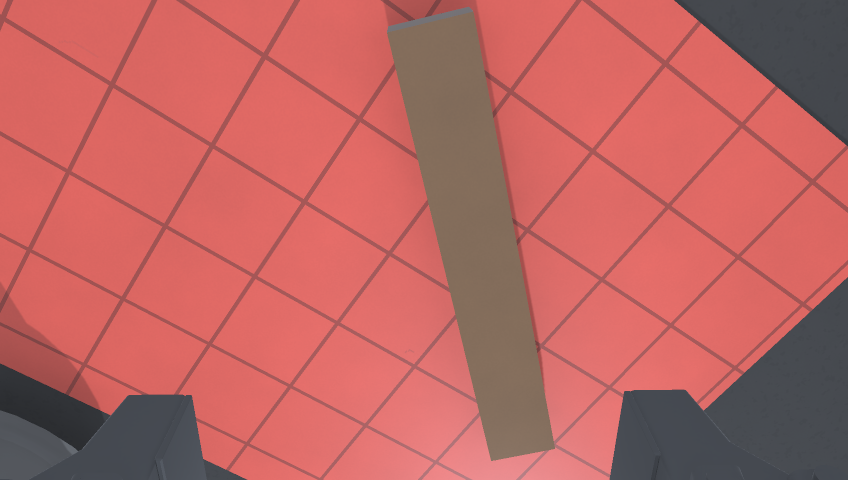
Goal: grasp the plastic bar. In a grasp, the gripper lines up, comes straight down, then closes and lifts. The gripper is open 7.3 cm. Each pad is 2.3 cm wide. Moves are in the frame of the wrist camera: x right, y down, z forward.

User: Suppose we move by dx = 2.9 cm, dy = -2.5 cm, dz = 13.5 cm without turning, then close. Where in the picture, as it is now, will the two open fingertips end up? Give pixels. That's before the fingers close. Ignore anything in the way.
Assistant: (397, 270) and (587, 269)

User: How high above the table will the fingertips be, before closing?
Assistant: 2.0 cm

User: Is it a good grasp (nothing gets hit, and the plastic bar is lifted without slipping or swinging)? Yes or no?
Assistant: No
